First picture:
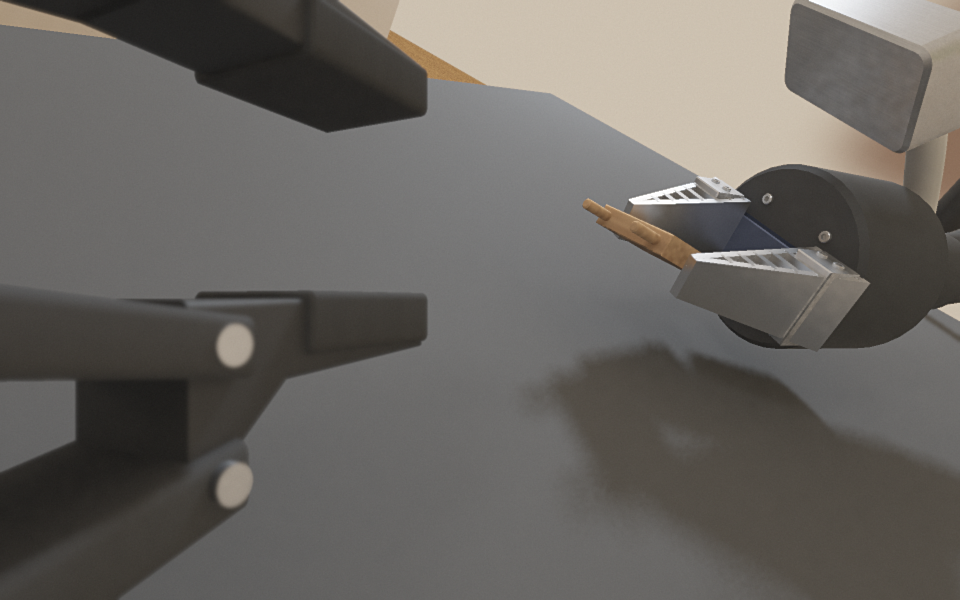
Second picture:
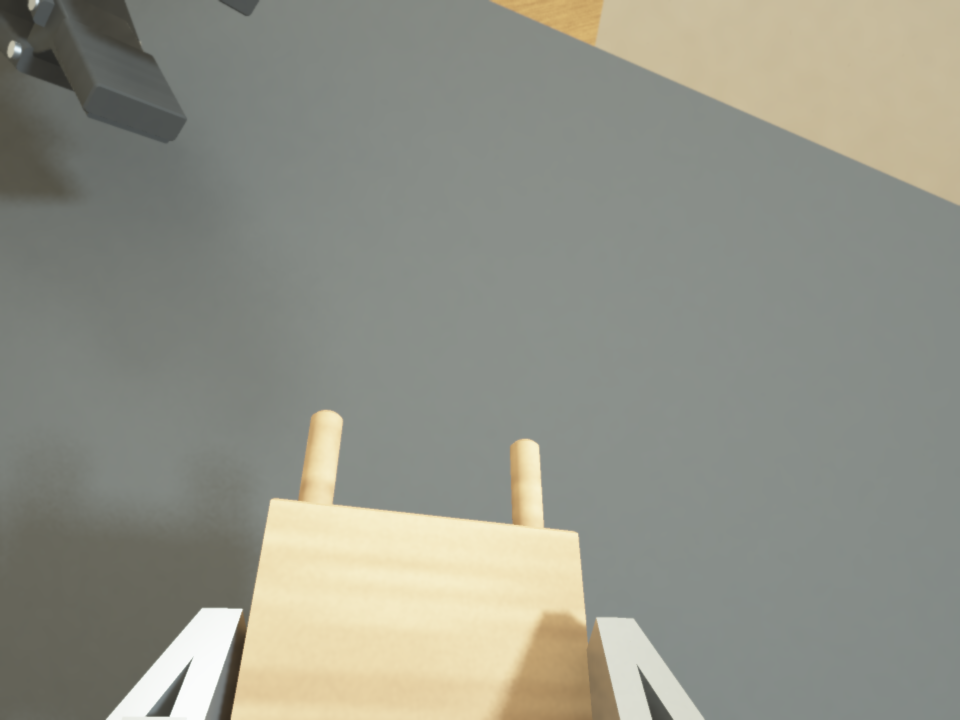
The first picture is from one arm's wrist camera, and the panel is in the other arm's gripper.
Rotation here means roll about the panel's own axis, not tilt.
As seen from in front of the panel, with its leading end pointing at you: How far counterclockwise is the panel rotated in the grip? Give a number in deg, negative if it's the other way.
13
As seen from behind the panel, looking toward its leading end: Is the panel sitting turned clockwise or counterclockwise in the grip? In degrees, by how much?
13° clockwise
